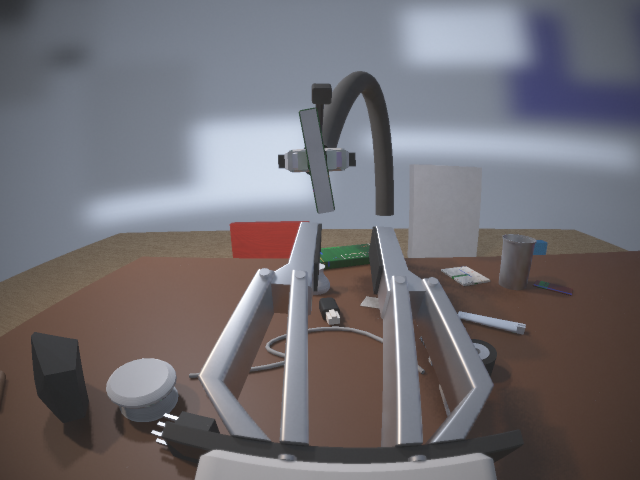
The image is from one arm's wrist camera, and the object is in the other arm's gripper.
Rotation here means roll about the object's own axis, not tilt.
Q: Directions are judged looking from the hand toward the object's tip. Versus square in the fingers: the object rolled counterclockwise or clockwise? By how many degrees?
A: clockwise, 8°
